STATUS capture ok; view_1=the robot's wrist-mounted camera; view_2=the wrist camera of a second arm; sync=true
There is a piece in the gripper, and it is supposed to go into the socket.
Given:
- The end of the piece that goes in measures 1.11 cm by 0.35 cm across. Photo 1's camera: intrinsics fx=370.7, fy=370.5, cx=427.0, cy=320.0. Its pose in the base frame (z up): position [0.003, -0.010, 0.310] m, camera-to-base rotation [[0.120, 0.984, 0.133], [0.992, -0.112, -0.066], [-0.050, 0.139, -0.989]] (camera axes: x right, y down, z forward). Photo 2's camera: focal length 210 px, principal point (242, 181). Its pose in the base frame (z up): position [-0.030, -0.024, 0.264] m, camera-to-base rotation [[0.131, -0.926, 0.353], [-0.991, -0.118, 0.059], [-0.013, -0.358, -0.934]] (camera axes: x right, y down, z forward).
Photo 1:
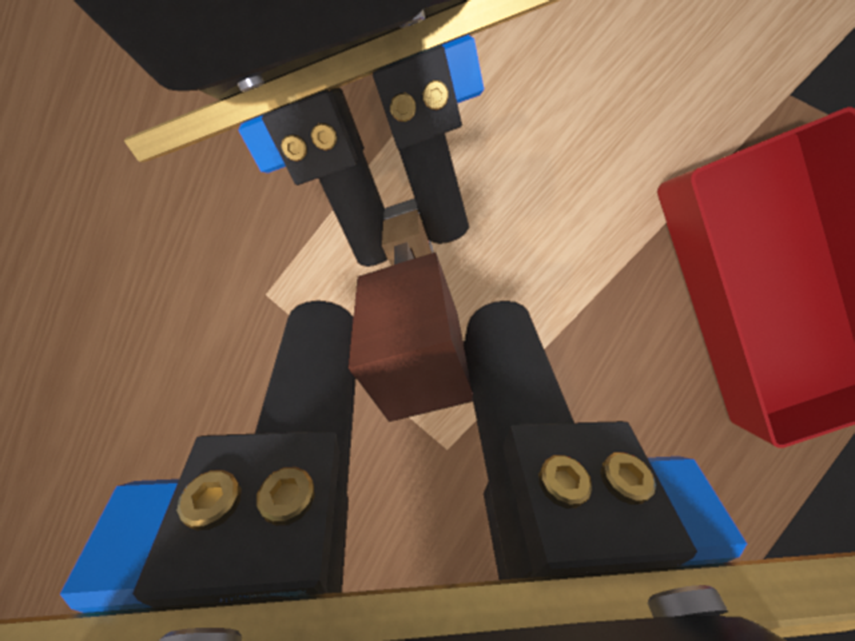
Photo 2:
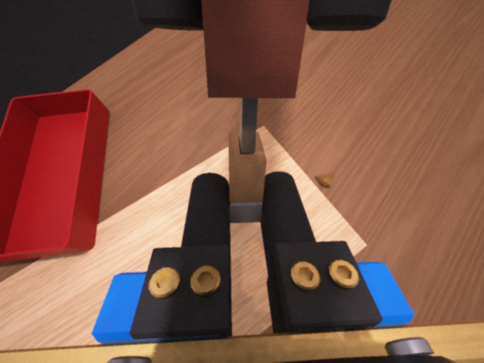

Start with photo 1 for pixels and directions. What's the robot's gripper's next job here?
Swing the piece's rear end 4° to the near side, pivoting on its tip. Shift the piece 1 mm right and 3 mm to the far side. Then guide it straight in.

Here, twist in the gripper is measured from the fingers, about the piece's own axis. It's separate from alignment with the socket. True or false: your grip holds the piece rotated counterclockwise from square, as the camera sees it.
True

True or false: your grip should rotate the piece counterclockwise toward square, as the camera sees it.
False

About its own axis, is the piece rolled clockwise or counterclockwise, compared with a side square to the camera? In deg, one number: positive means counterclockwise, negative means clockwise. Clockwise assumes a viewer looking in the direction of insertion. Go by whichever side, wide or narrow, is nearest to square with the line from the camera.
+16
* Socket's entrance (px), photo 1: (411, 267)
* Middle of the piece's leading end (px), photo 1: (407, 260)
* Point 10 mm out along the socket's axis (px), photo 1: (413, 288)
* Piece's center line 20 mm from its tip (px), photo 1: (411, 311)
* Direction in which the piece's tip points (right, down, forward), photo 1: [-0.08, -0.68, 0.72]
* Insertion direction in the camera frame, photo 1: [-0.06, -0.63, 0.77]
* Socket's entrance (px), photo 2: (245, 144)
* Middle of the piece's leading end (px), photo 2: (246, 145)
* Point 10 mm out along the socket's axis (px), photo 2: (246, 111)
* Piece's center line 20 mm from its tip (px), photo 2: (249, 63)
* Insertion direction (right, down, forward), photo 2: [-0.02, 0.79, 0.61]
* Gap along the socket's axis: 2 mm
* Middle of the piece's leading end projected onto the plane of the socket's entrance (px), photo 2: (246, 150)
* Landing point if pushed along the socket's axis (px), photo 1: (407, 257)

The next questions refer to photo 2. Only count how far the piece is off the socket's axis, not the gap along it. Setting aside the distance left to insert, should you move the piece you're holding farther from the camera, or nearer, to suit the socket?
Farther

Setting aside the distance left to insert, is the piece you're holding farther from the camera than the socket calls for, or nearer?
Nearer
